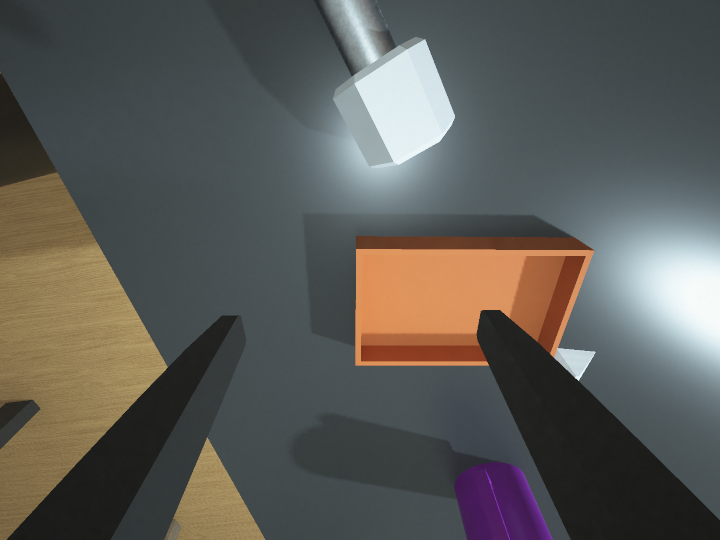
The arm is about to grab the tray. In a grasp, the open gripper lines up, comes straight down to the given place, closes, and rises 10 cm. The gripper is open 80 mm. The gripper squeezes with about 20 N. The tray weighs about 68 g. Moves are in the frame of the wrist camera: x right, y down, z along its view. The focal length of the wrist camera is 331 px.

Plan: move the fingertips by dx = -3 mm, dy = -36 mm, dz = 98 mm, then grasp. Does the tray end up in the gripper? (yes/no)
no

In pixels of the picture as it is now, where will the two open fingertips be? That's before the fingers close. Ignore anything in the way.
(292, 244) and (418, 242)

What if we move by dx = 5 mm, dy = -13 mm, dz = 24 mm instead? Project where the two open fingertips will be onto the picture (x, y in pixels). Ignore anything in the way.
(276, 286) and (469, 282)

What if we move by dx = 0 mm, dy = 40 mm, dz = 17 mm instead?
(258, 421) and (462, 416)

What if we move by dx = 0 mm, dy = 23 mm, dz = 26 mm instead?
(264, 371) and (455, 367)

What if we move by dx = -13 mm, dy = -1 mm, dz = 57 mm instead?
(257, 306) and (413, 302)

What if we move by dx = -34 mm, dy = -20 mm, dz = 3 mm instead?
(150, 269) and (378, 264)

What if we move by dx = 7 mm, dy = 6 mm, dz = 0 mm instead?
(263, 345) and (498, 340)

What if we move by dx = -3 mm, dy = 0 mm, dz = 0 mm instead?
(235, 327) and (470, 322)

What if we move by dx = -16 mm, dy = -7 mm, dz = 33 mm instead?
(233, 298) and (414, 294)
